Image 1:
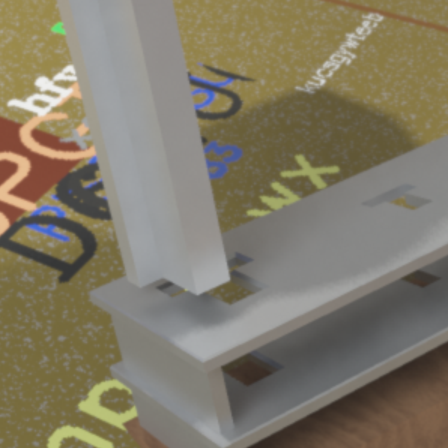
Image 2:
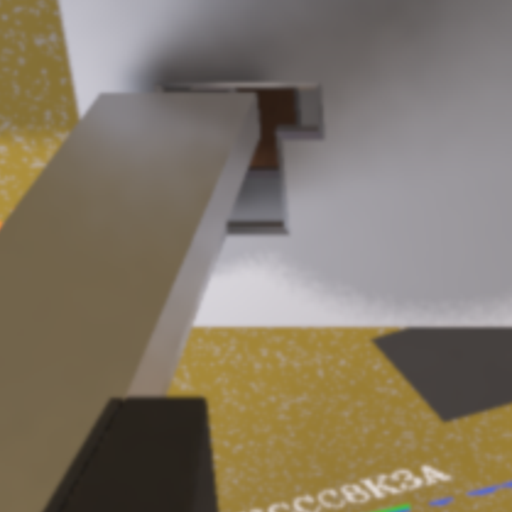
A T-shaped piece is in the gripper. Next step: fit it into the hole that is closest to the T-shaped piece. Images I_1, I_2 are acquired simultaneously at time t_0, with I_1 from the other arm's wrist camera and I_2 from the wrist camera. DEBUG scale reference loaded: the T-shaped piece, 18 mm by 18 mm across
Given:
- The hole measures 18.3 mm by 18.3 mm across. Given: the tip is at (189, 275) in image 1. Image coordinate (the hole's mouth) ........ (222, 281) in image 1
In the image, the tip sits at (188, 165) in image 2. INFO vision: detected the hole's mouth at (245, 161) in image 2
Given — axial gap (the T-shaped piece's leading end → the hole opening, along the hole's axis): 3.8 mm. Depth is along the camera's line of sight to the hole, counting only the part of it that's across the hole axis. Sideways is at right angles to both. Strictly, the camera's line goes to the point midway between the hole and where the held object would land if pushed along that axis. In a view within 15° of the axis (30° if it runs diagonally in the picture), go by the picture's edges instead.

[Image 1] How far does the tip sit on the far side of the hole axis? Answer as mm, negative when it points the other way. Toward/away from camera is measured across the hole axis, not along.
-1.9
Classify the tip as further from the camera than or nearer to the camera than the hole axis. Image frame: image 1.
Nearer
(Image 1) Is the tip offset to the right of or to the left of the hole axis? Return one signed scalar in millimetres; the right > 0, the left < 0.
-6.0
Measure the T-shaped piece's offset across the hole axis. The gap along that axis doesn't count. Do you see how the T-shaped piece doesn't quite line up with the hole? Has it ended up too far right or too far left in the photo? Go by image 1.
It's ended up too far left.
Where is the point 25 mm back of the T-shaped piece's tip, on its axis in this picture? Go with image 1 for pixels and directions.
(161, 154)
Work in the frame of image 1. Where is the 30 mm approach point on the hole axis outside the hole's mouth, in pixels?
(191, 138)
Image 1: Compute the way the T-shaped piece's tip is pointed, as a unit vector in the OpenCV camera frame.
[0.21, 0.87, 0.45]
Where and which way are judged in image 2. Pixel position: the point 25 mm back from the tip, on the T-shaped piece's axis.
(141, 259)
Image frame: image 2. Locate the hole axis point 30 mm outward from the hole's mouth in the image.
(201, 274)
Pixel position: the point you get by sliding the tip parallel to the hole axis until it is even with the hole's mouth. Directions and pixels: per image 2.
(193, 153)
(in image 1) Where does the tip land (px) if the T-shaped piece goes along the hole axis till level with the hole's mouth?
(193, 292)
